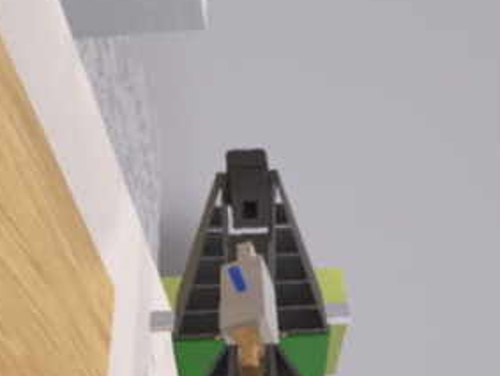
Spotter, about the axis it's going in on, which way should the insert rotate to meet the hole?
Clockwise
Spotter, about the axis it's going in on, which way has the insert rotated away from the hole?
Counterclockwise
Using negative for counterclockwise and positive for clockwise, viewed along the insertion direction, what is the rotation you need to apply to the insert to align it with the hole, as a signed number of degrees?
+17.7°
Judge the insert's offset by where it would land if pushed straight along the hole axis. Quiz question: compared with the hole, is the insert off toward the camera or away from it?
Away from it
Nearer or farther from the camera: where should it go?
nearer
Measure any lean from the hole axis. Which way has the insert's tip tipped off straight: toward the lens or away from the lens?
Away from the lens, by 2.4°.
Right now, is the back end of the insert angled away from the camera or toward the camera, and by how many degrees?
Toward the camera, 2.4 degrees
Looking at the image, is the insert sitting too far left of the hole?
Yes
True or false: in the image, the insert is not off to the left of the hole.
False
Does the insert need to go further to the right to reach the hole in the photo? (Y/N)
Y
